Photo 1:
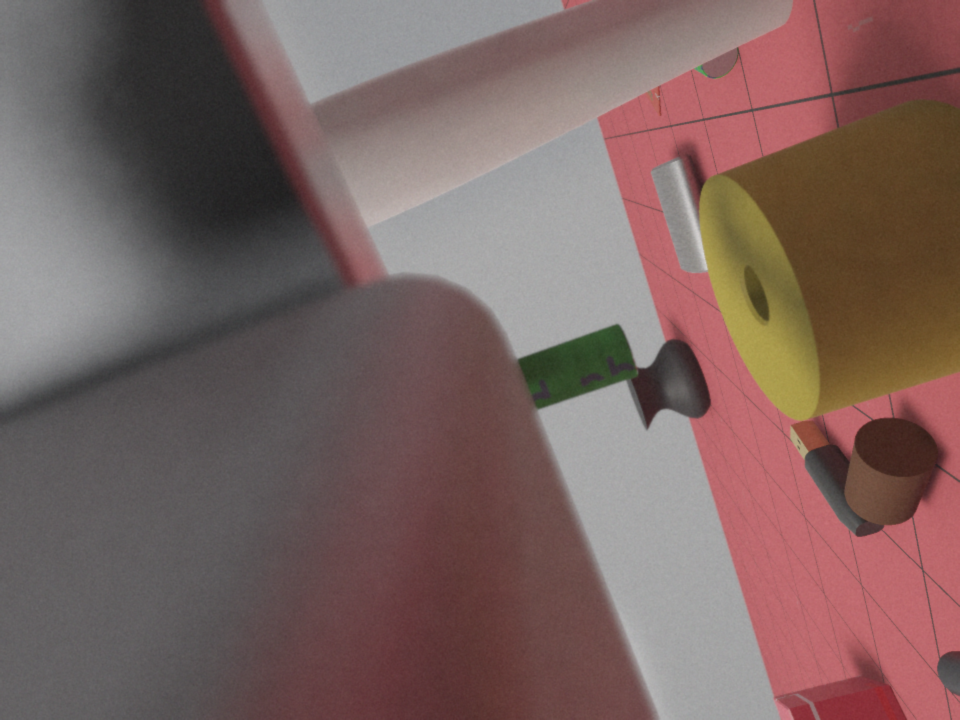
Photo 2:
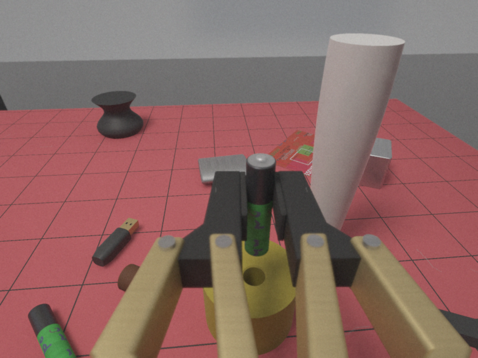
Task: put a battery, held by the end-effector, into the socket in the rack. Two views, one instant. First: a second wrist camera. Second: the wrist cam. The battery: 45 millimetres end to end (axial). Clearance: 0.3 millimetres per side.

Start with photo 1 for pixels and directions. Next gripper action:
Move the battery 2 mm up in the image and 4 mm away from the camera. Then slide it straight in.
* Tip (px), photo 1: (628, 349)
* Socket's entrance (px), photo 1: (753, 294)
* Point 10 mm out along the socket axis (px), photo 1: (700, 312)
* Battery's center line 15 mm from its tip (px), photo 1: (551, 375)
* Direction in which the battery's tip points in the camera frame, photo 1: [0.93, -0.33, -0.15]
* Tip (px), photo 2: (256, 247)
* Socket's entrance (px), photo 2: (254, 275)
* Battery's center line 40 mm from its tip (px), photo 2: (260, 169)
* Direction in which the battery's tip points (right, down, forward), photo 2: [0.00, 0.83, 0.56]
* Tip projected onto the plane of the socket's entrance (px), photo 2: (254, 283)
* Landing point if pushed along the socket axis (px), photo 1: (764, 302)
